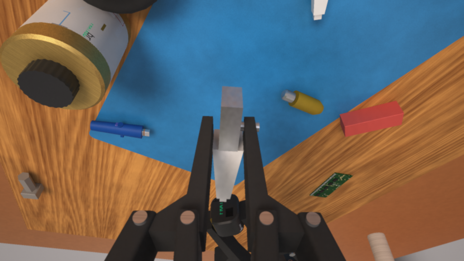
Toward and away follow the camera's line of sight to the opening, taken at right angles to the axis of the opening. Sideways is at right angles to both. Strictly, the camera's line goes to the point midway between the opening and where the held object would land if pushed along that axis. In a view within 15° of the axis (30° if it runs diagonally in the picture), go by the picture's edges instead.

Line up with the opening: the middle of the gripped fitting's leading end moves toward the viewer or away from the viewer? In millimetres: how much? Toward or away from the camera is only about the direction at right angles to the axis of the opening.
4 mm away
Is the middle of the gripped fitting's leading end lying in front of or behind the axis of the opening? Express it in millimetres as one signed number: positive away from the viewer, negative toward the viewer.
-4
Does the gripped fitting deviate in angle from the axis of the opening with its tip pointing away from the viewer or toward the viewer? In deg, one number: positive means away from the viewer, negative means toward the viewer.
10
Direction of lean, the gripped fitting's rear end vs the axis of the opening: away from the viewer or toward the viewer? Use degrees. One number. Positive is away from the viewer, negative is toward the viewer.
-10
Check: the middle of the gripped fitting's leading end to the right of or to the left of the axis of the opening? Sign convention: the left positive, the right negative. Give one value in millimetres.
0
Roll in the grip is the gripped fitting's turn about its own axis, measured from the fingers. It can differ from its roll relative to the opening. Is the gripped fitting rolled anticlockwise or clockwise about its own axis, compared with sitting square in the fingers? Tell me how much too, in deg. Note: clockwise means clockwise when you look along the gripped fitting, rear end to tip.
Unclear from this view: probably between 25° clockwise and 8° anticlockwise. I'd look again from closer, or from another side.
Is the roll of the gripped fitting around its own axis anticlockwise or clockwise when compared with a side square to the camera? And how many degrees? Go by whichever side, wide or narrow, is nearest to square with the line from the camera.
Unclear from this view: somewhere between 21° clockwise and 13° anticlockwise. A closer look or another angle would help.
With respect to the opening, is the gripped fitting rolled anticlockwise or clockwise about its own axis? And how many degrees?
Hard to tell from this view: somewhere between 6° clockwise and 27° anticlockwise. I'd look again from closer, or from another side.
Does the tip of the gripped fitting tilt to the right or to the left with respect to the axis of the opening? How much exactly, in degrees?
17° left
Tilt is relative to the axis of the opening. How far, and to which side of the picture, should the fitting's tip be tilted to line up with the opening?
17° to the right
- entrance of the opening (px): (229, 212)
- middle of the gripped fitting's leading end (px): (223, 197)
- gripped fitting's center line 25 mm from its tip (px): (225, 171)
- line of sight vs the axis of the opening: 38°
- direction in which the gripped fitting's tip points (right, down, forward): [-0.08, 0.76, 0.64]
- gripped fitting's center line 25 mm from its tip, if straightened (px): (210, 171)
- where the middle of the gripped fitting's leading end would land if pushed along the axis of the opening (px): (231, 216)
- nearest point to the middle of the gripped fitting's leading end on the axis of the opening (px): (221, 193)
